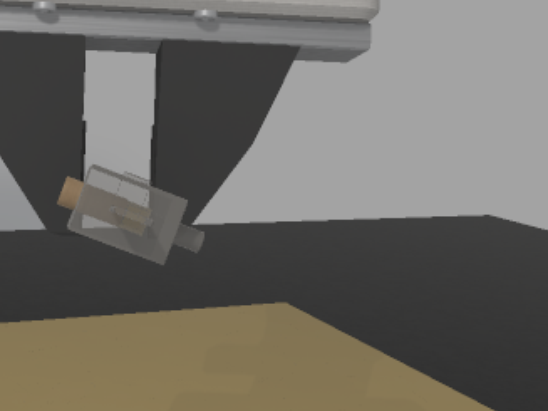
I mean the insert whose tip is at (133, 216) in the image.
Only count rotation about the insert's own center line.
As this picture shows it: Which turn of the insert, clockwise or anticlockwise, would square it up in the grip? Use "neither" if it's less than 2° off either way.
Anticlockwise
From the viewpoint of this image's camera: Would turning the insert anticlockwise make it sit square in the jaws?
Yes
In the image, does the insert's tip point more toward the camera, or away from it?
Toward
